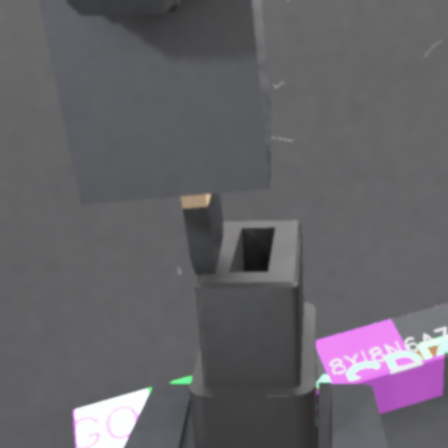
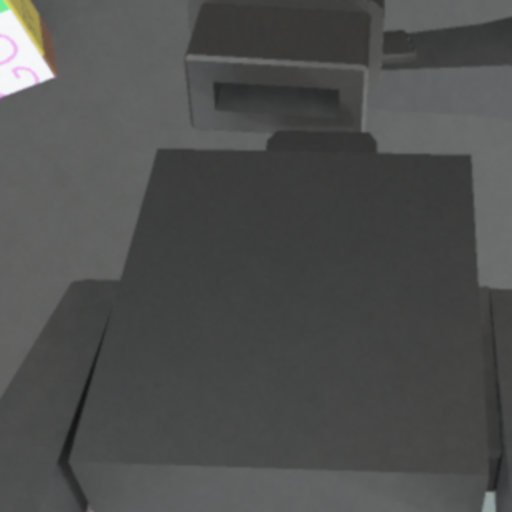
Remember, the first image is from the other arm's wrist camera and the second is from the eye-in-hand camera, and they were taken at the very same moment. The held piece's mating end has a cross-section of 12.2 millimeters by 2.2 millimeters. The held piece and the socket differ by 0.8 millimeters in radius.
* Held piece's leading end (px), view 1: (210, 255)
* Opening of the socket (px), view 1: (253, 248)
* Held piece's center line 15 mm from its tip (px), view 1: (189, 100)
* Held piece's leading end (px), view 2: (323, 137)
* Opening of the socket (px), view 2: (276, 100)
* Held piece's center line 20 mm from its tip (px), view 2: (309, 270)
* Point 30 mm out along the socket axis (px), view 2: (241, 299)
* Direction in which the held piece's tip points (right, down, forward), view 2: [0.04, -0.75, 0.66]
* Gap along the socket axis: 1.2 mm
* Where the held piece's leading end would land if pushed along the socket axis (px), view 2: (324, 131)
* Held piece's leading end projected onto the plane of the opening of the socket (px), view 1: (211, 266)

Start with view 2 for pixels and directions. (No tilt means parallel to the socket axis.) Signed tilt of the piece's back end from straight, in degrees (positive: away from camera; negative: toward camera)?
+3°

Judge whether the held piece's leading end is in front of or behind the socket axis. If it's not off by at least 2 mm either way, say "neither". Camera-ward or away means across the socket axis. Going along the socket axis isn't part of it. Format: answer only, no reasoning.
Behind

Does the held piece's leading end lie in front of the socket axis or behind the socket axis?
Behind

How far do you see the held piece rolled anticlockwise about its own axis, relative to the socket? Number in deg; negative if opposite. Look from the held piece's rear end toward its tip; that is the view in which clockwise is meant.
3

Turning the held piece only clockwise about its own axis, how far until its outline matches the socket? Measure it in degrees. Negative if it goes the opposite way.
3

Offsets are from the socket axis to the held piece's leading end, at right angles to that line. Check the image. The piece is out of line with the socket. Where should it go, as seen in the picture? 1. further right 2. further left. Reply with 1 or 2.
2

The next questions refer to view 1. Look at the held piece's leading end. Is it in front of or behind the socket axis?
In front

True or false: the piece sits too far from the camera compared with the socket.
False
